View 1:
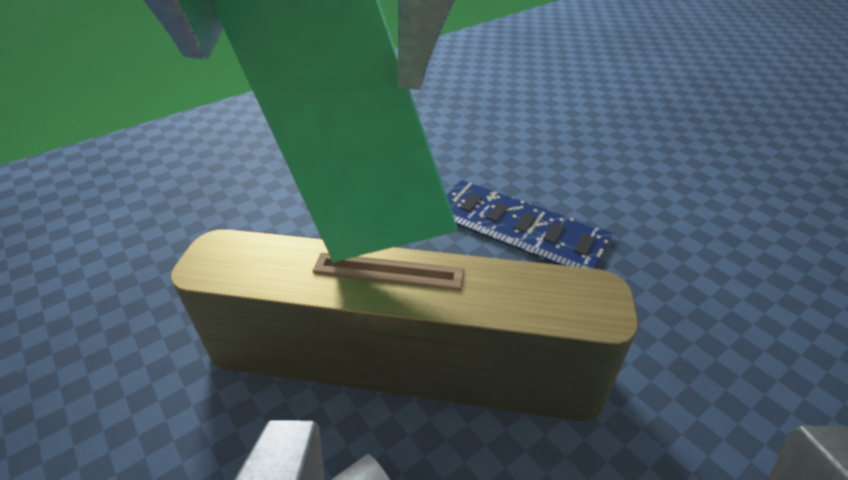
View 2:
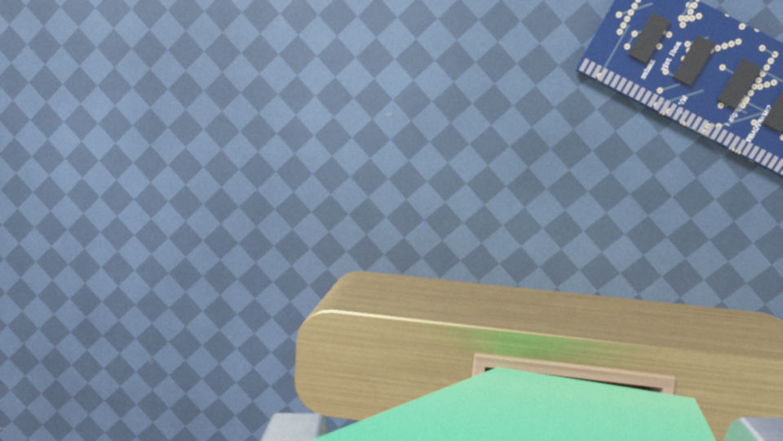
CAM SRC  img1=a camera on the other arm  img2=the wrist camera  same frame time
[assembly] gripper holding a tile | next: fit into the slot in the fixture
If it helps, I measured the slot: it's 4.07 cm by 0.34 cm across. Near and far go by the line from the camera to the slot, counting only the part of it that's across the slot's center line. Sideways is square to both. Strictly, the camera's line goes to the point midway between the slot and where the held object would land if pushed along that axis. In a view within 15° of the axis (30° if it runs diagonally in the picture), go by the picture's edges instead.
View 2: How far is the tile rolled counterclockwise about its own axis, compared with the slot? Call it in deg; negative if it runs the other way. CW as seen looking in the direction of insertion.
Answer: 3
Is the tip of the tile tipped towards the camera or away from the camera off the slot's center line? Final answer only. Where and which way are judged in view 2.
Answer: away
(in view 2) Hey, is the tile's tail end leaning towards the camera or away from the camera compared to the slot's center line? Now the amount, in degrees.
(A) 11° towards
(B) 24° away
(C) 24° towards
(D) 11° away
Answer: C
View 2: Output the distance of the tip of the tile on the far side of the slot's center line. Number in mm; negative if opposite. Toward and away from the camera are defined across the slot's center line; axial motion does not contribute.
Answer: -1
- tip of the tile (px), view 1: [393, 245]
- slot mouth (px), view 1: [388, 268]
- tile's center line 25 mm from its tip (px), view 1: [362, 169]
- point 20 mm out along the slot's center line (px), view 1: [384, 219]
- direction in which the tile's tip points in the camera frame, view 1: [0.33, 0.87, 0.37]
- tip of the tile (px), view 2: [588, 388]
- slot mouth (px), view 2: [571, 383]
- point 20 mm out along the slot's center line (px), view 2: [595, 429]
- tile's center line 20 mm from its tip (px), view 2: [577, 403]
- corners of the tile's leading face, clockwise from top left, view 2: [498, 367], [694, 398], [694, 413], [497, 379]
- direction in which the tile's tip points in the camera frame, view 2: [0.44, 0.15, 0.88]
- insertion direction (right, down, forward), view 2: [0.11, -0.13, 0.98]
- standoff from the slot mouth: 7 mm
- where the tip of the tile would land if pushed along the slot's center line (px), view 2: [579, 373]
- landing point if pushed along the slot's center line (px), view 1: [394, 263]
